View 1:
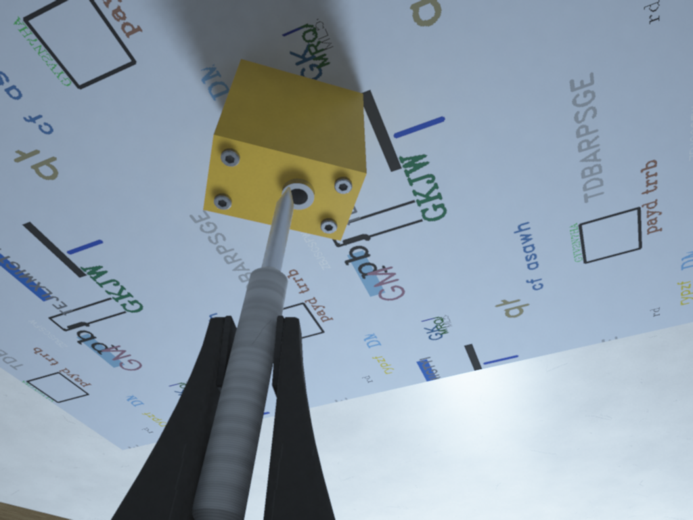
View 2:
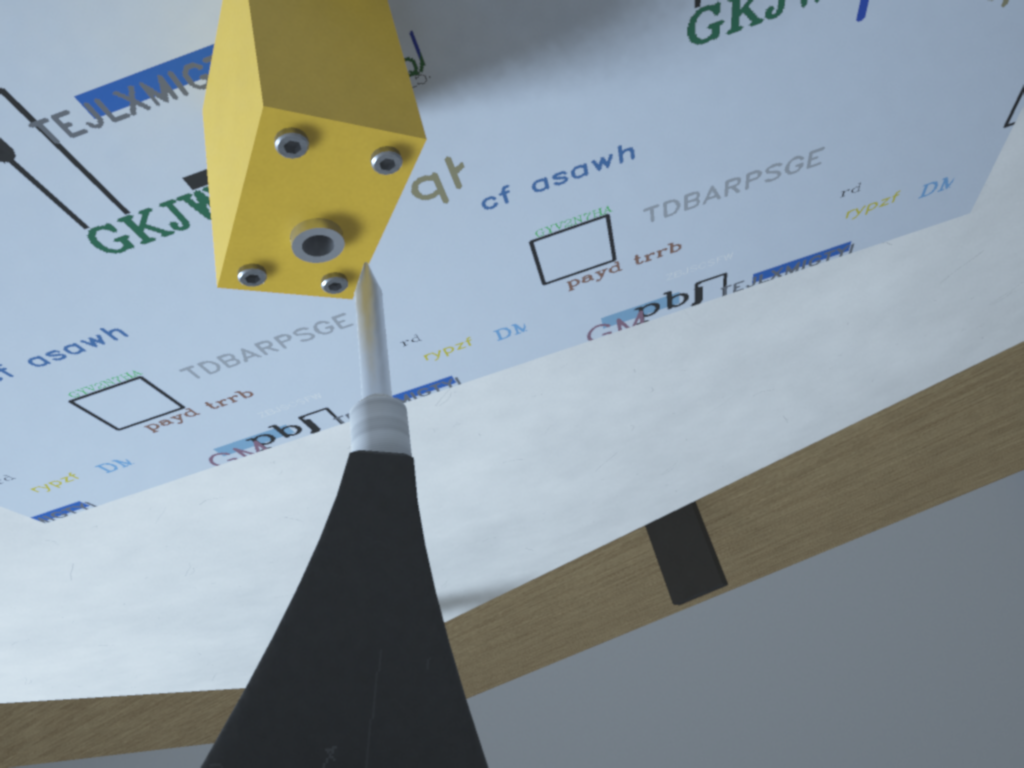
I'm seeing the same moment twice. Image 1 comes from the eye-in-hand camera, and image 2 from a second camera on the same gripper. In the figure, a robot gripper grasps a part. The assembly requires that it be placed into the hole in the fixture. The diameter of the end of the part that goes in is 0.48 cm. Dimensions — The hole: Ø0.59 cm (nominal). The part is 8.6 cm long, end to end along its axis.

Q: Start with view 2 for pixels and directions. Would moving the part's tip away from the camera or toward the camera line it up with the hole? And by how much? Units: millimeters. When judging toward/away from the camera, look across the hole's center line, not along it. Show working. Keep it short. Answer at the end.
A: View 2: tip at [366, 263], hole at [318, 245]
View 1: tip at [288, 187], hole at [297, 196]
Let g be the gap along the axis, d the offset away from view 2's camera, and s the offset to the right in view 2
s ≈ 7.9 mm
In view 2 it looks 4.1 mm out along the axis: 0.75 g + 0.66 d - 0.02 s = 4.1
In view 1 it looks -2.7 mm across the axis (right is positive): 0.97 d - 0.26 s = -2.7
Solving: g = 6.3 mm, d = -0.7 mm
Final answer: Away, 0.7 mm
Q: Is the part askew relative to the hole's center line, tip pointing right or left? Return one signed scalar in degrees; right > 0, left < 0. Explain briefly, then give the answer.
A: Tip at [366, 263]
30 mm back along its center line: [377, 398]
If it were straight, that would be at [394, 404]
The difference has a component of 16.5 px left
At about 6.26 px/mm, that's 16.5 / 6.26 = 2.6 mm
Its rear end leans asin(2.6 / 30) = 5° that way, so its tip points right
Final answer: 5
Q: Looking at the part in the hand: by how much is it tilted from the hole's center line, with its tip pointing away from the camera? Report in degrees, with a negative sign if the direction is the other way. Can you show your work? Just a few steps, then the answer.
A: Tip at [366, 263]
30 mm back along its center line: [377, 398]
If it were straight, that would be at [394, 404]
The difference has a component of 7.4 px toward the camera
At about 3.05 px/mm, that's 7.4 / 3.05 = 2.4 mm
Its rear end leans asin(2.4 / 30) = 5° that way, so its tip points away from the camera
Final answer: 5
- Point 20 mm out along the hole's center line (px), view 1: [292, 241]
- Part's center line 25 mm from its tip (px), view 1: [274, 255]
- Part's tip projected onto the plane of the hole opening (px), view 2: [360, 237]
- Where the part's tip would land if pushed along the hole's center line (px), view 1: [290, 174]
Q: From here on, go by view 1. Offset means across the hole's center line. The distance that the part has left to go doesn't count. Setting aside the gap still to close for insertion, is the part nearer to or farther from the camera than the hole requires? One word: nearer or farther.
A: nearer
